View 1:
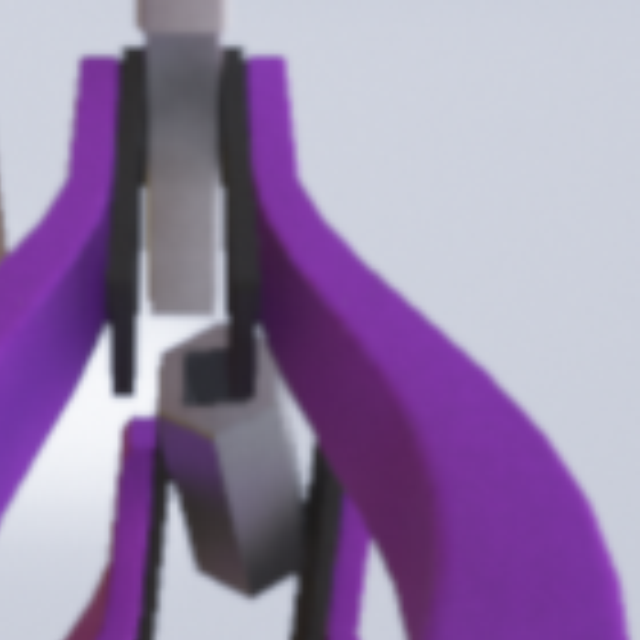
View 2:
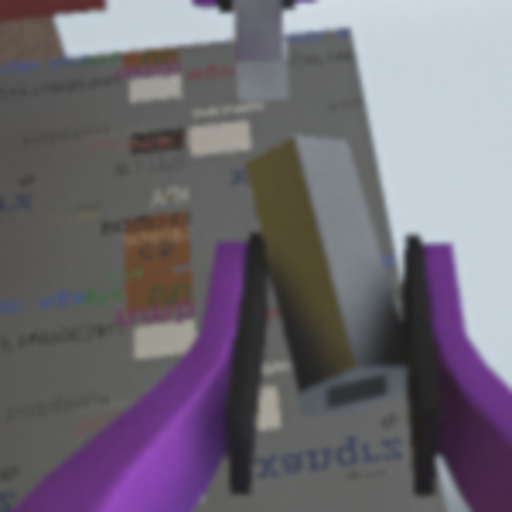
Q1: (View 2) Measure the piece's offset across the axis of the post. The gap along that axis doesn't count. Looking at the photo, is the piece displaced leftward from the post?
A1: No
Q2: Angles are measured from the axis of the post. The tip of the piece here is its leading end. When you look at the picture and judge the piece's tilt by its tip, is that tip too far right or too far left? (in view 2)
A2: The tip is too far left.
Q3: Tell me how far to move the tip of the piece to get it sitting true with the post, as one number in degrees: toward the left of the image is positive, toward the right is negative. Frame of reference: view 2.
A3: -8.0°
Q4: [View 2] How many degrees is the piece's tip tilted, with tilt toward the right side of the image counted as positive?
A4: -8.0°
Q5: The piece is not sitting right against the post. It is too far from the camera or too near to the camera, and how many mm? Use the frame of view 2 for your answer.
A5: Too far from the camera, by 3.0 mm.
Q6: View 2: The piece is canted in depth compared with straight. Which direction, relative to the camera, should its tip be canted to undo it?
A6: Away from the camera
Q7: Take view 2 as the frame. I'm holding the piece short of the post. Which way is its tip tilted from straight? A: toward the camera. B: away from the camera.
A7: A
